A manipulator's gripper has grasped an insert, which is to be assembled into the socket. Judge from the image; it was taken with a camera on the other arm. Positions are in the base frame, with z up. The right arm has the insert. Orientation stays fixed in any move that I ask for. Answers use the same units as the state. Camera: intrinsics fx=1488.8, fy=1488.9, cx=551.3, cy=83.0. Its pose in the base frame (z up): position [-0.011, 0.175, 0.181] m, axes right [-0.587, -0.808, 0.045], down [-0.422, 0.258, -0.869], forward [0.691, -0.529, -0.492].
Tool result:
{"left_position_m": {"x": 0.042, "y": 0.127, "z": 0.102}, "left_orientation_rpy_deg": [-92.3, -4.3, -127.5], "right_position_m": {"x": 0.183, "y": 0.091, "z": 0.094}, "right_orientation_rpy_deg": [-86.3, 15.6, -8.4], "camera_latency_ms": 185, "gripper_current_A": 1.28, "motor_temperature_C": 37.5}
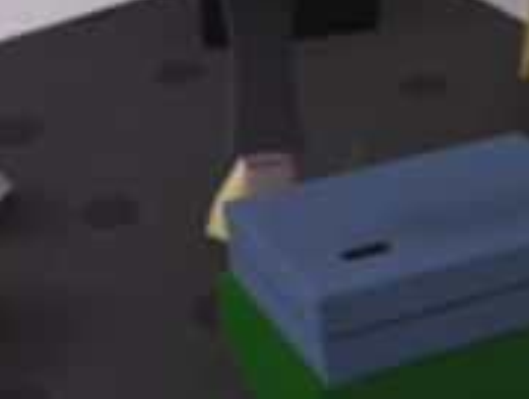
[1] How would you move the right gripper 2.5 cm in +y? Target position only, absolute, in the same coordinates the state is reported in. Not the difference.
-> {"x": 0.183, "y": 0.116, "z": 0.094}
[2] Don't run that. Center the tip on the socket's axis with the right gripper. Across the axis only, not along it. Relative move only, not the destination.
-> {"x": -0.010, "y": -0.010, "z": 0.002}
